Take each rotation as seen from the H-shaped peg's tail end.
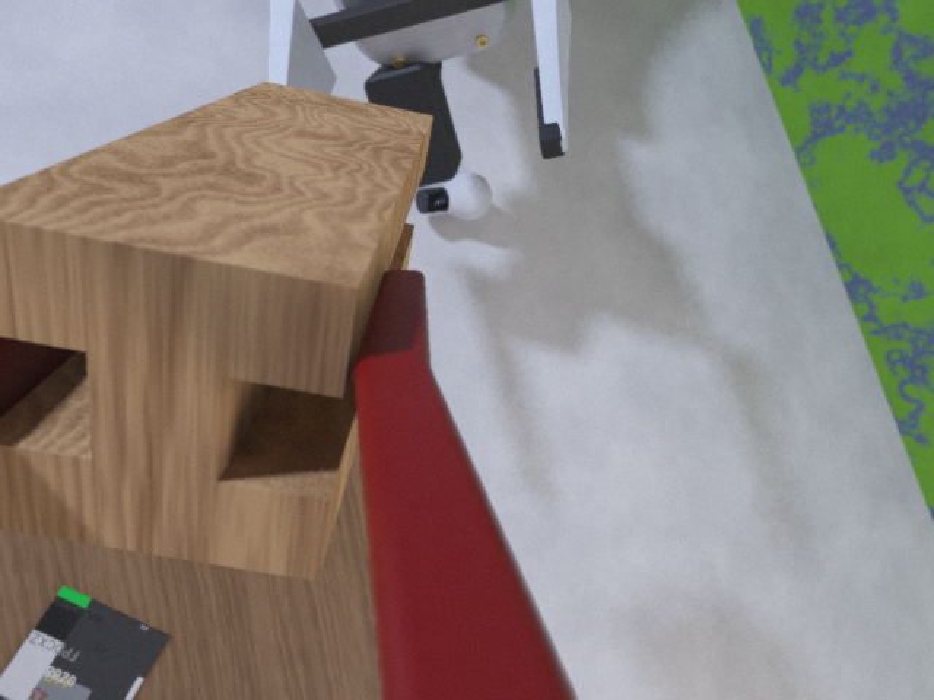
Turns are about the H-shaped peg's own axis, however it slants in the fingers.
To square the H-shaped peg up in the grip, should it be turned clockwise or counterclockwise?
Counterclockwise

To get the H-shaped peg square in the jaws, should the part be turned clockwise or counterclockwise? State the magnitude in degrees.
11.2° counterclockwise
